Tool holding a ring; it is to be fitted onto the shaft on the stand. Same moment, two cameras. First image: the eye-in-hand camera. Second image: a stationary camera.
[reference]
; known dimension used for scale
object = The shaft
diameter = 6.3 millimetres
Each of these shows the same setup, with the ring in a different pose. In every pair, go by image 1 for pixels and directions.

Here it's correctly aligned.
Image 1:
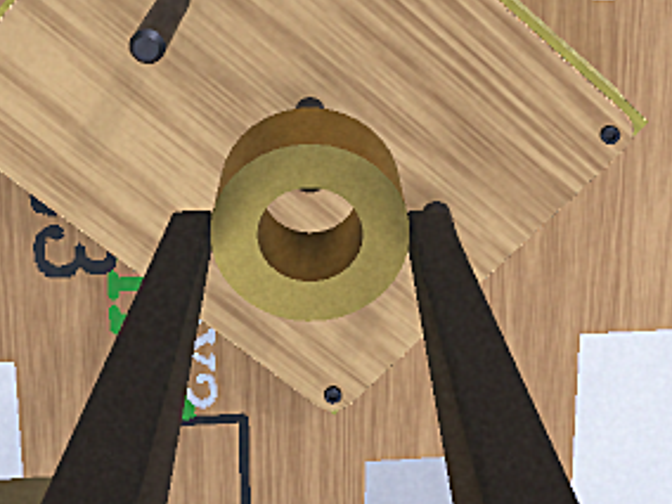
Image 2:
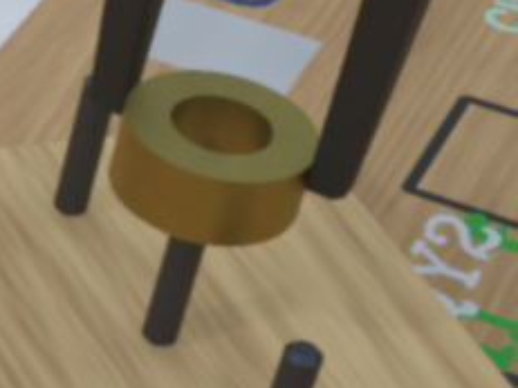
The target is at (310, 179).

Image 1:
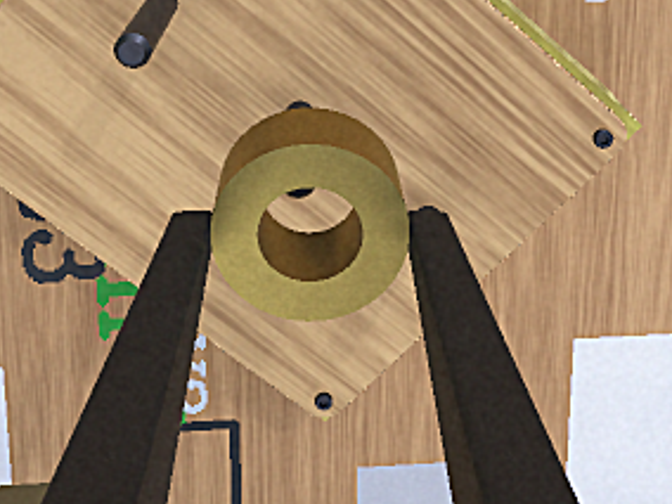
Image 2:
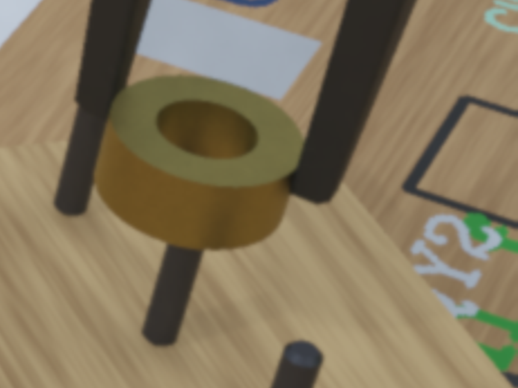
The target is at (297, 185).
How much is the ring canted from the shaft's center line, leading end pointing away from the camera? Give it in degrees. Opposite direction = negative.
0

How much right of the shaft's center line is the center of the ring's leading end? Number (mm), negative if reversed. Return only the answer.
+2

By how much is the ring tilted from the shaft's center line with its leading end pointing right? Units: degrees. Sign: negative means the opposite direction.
0
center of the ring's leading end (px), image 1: (309, 190)

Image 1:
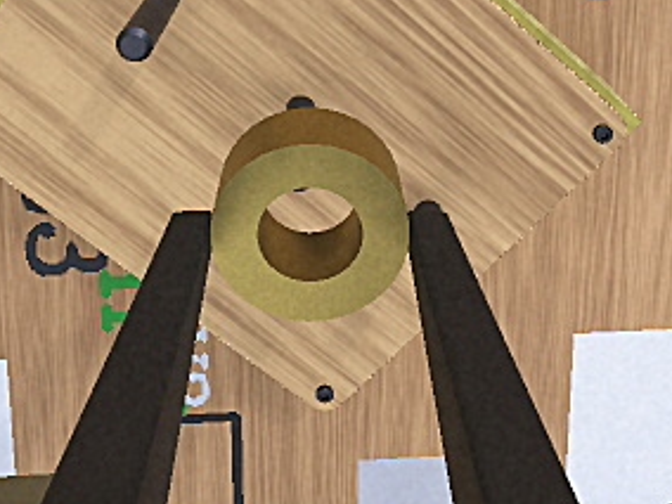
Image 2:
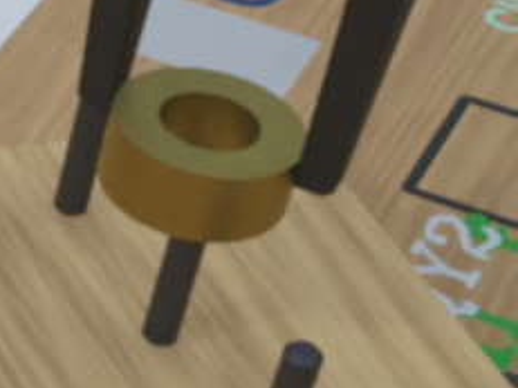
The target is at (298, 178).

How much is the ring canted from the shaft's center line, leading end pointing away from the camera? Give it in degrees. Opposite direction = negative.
0

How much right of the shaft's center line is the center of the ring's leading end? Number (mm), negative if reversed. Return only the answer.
+2

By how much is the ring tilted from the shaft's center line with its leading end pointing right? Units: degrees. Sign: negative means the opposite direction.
0
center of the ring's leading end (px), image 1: (310, 190)

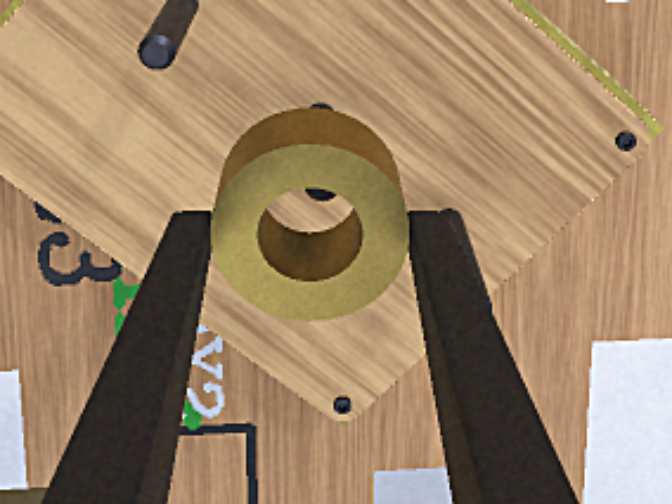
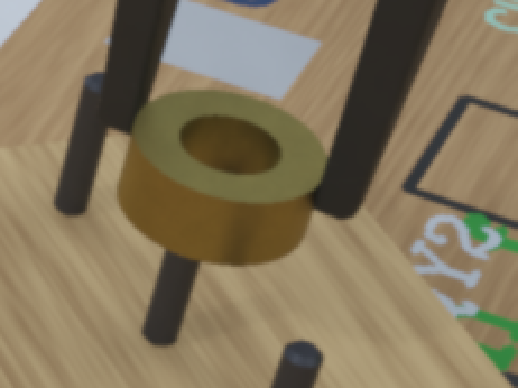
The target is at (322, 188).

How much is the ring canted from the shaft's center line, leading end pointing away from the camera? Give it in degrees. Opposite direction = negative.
0

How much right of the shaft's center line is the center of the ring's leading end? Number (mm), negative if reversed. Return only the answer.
-2

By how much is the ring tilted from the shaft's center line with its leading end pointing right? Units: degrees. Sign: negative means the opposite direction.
0
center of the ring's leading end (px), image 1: (310, 190)

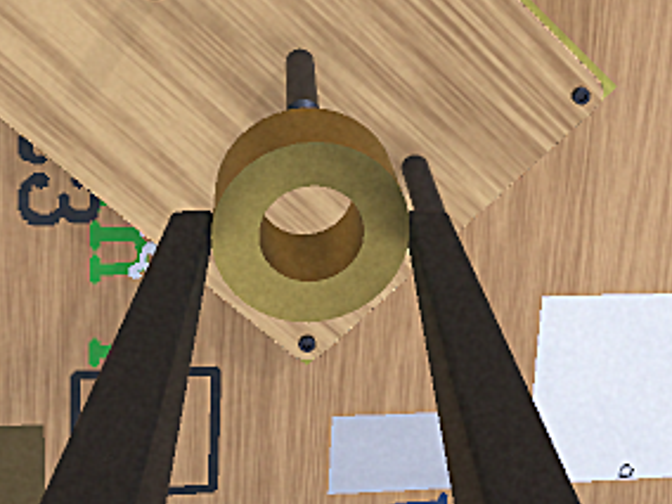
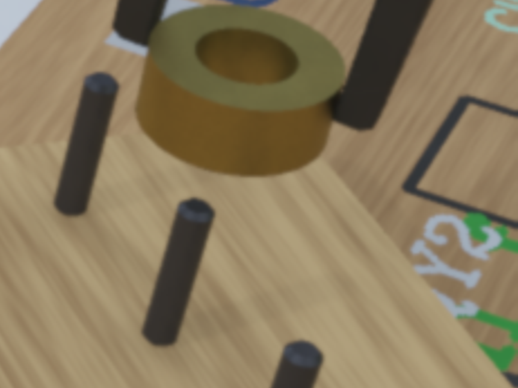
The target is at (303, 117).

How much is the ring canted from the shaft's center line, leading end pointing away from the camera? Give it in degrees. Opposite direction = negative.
+1

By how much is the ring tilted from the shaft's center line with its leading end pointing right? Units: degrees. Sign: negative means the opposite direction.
-3
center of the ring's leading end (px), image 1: (305, 191)

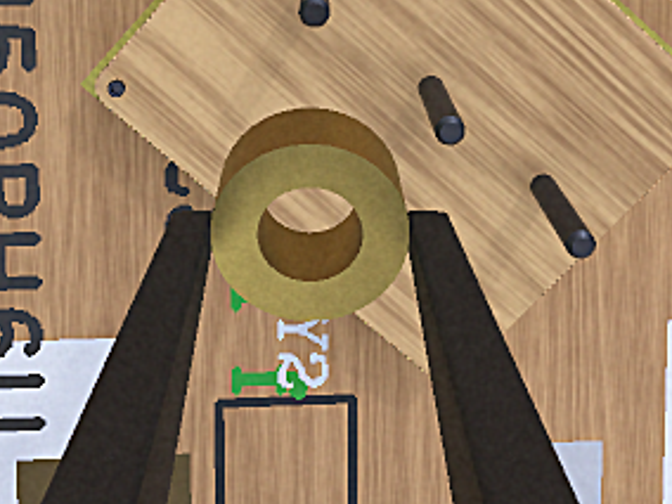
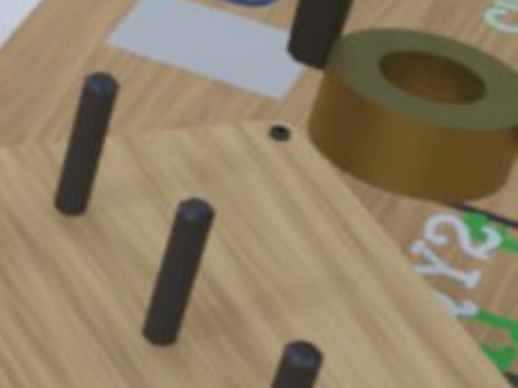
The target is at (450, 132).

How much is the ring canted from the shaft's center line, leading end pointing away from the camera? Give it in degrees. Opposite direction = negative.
-5

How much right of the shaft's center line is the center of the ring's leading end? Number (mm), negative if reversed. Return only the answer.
-28
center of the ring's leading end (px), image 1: (310, 190)
